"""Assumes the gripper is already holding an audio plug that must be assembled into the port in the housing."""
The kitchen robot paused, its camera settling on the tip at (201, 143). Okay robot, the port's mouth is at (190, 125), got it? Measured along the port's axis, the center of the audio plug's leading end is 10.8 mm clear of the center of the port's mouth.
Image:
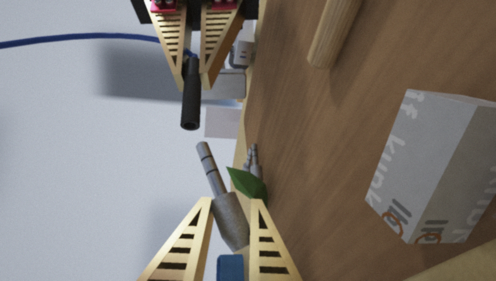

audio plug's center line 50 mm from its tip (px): (240, 242)
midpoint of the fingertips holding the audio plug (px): (231, 209)
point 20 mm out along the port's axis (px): (188, 160)
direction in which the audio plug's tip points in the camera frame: [-0.41, -0.81, 0.42]
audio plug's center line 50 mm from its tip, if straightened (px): (197, 254)
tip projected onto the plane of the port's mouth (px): (201, 125)
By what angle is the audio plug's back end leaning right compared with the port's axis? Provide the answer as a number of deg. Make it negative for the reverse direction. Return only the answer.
19.9
